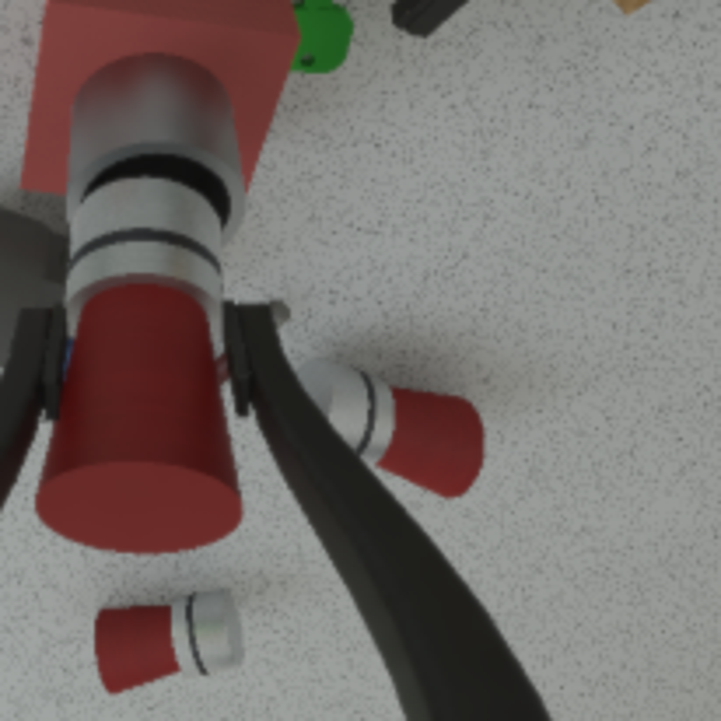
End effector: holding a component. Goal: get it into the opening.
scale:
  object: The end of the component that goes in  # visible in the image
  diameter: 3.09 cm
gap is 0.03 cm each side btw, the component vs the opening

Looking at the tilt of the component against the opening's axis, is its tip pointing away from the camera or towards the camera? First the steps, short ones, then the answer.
Tip at (146, 224)
50 mm back along its center line: (140, 454)
If it were straight, that would be at (153, 442)
The difference has a component of 13.3 px away from the camera
At about 3.31 px/mm, that's 13.3 / 3.31 = 4.0 mm
Its rear end leans asin(4.0 / 50) = 5° that way, so its tip points towards the camera
Final answer: towards
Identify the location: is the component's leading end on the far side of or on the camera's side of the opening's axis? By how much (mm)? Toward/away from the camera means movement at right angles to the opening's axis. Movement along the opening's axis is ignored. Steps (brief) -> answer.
Tip at (146, 224), opening at (155, 209)
Gap along the axis ≈ 4.8 mm
Pushed straight in, it lands at (145, 207)
Its miss has a component of 1.8 px towards the camera
Scale that way ≈ 3.3 px/mm
Offset = 1.8 / 3.3 = 0.5 mm
Final answer: camera's side, 0.5 mm
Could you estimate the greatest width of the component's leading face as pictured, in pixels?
139 px
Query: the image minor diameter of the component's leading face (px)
88 px
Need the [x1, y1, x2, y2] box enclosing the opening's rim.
[82, 154, 228, 258]
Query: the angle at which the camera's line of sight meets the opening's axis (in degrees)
45 degrees
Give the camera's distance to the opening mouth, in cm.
20.5 cm
